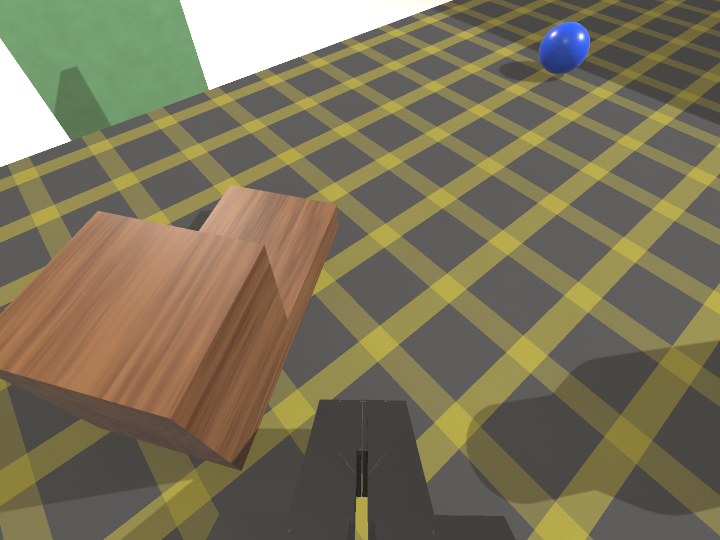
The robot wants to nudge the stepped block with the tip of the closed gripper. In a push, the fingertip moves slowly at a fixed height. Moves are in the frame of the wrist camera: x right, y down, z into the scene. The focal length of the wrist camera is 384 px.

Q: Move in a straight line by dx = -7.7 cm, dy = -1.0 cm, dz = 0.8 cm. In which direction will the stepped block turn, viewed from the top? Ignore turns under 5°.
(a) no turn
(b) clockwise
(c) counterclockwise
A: b

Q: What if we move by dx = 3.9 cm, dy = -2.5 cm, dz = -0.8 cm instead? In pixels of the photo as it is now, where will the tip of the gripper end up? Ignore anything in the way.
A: [497, 342]

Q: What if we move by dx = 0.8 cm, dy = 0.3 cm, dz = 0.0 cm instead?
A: [386, 426]

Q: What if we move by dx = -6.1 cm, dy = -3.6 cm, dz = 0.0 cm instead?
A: [165, 303]
